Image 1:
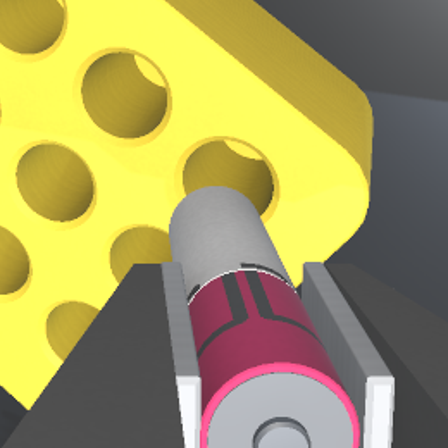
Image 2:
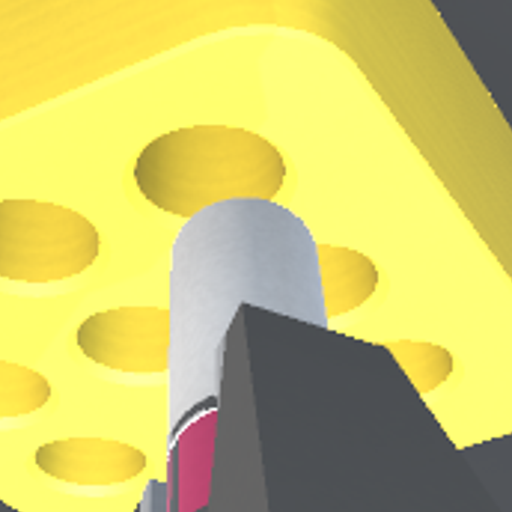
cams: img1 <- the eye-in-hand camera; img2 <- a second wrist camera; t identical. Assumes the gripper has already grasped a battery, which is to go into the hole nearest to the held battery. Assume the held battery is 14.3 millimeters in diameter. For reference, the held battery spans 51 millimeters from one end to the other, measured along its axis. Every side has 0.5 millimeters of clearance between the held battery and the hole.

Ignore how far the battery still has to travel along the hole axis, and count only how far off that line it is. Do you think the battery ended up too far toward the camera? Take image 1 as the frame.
No
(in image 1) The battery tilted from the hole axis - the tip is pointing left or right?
left
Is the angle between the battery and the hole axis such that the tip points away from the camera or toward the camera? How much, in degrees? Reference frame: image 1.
away, 14 deg
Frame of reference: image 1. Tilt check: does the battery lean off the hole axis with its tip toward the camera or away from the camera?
away
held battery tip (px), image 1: [214, 229]
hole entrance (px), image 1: [225, 186]
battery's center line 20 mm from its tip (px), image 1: [232, 287]
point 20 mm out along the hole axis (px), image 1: [197, 246]
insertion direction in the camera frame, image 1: [0.32, -0.27, 0.91]
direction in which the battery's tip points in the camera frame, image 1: [0.00, -0.14, 0.99]
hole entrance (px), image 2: [210, 182]
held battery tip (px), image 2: [244, 257]
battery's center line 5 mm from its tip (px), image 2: [245, 287]
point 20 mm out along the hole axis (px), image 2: [213, 351]
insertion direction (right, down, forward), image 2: [-0.03, -0.70, 0.71]
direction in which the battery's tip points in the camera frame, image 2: [-0.04, -0.41, 0.91]
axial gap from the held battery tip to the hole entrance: 8 mm
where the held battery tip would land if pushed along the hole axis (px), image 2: [241, 190]
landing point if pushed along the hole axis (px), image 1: [225, 205]
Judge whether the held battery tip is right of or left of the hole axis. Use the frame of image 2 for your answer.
right
